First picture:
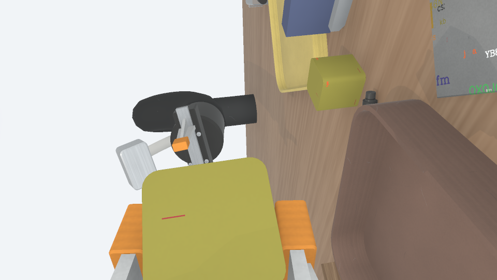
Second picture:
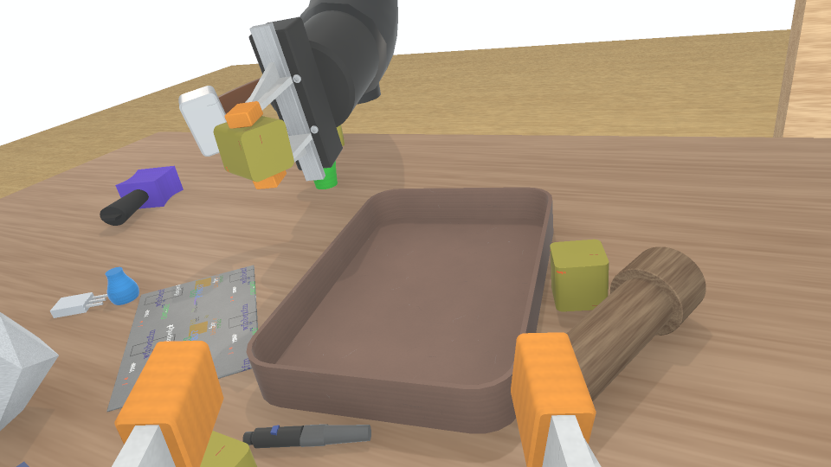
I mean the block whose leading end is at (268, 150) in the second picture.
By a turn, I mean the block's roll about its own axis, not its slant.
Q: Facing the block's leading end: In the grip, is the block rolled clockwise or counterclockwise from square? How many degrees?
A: clockwise, 8 degrees
